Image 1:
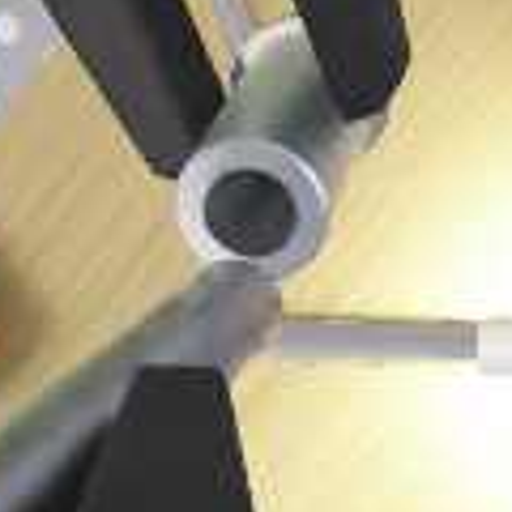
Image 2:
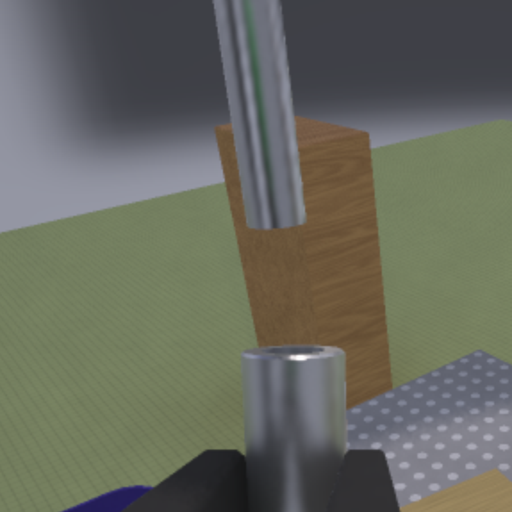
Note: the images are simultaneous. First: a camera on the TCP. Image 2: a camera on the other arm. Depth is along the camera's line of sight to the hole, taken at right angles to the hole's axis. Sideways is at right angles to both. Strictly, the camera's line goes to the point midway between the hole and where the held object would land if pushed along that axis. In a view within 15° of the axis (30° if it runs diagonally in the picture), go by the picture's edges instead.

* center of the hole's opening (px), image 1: (249, 213)
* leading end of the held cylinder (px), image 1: (235, 307)
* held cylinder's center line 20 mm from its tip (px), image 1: (157, 377)
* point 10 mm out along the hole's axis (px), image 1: (225, 262)
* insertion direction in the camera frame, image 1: [0.13, -0.42, 0.90]
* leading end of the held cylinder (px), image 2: (277, 223)
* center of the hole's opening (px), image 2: (293, 350)
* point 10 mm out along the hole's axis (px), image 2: (290, 275)
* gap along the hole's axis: 17 mm
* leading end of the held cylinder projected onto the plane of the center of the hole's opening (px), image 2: (282, 349)
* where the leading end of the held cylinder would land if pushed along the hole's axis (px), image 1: (275, 221)
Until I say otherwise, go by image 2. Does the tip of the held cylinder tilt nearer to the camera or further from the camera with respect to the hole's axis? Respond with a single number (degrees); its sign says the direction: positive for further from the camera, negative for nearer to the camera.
12
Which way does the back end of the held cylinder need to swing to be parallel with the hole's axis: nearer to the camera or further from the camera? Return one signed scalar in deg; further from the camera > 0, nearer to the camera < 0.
12
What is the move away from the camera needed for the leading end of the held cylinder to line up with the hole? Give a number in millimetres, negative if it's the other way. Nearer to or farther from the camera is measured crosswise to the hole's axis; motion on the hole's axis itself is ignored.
-2
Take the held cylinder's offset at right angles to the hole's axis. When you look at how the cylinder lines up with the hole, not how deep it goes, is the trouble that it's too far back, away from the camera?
Yes
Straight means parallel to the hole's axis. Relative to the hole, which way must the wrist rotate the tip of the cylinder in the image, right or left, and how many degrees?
Left, 5 degrees
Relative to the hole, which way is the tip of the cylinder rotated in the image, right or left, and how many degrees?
Right, 5 degrees
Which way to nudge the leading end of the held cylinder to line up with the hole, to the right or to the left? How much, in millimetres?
1 mm right
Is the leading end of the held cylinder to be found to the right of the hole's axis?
no
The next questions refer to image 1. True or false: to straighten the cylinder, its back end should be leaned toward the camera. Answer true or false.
false
